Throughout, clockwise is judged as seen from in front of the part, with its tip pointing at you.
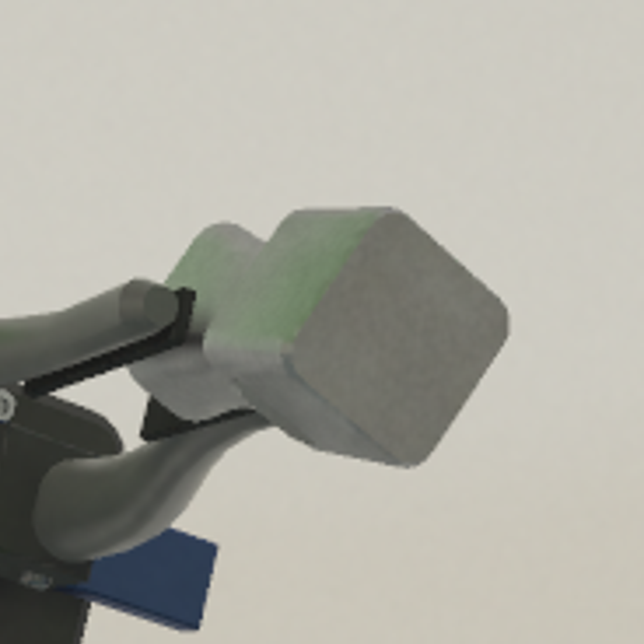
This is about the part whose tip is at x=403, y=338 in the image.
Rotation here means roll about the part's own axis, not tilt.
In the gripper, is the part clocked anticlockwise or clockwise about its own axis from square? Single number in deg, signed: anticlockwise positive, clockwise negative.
-16.6
